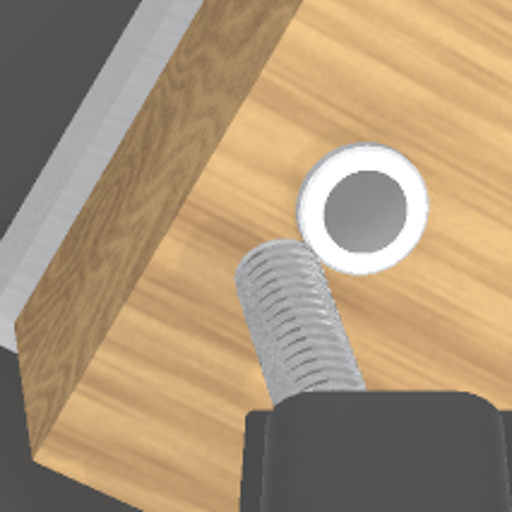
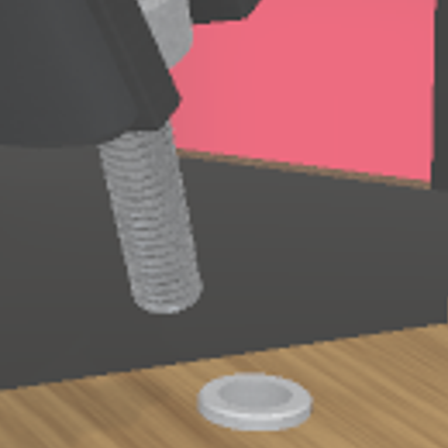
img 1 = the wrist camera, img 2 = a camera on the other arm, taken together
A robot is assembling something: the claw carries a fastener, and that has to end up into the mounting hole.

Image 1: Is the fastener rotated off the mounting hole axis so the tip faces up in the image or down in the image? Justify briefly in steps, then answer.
Tip at (276, 270)
10 mm back along its center line: (302, 348)
If it were straight, that would be at (299, 308)
The difference has a component of 42.9 px down in the image
At about 11.27 px/mm, that's 42.9 / 11.27 = 3.8 mm
Its back end leans asin(3.8 / 10) = 22° that way, so its tip points up in the image
So: up
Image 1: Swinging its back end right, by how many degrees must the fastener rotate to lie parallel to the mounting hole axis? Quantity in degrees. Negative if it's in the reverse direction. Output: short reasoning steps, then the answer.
Tip at (276, 270)
10 mm back along its center line: (302, 348)
If it were straight, that would be at (299, 308)
The difference has a component of 5.0 px right
At about 11.63 px/mm, that's 5.0 / 11.63 = 0.4 mm
Its back end leans asin(0.4 / 10) = 2° that way, so its tip points left
So: -2
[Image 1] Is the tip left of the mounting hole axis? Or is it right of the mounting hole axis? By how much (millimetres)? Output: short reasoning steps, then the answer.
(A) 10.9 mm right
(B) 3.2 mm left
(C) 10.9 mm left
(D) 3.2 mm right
Tip at (276, 270), mounting hole at (365, 212)
Gap along the axis ≈ 10.3 mm
Pushed straight in, it lands at (254, 235)
Its miss has a component of 111.3 px left
Scale that way ≈ 10.18 px/mm
Offset = 111.3 / 10.18 = 10.9 mm
So: C
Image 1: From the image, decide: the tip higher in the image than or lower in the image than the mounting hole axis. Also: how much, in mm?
lower, 1.5 mm
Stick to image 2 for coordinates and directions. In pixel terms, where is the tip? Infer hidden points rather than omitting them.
(168, 292)
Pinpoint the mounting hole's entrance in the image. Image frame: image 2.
(255, 393)
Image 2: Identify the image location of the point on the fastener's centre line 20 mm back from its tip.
(137, 145)
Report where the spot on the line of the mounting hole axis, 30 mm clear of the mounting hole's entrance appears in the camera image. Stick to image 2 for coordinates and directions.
(265, 136)
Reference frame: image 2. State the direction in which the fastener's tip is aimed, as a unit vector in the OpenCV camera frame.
[-0.01, 0.68, 0.73]
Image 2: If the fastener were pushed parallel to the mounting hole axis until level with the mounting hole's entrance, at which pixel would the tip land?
(167, 376)
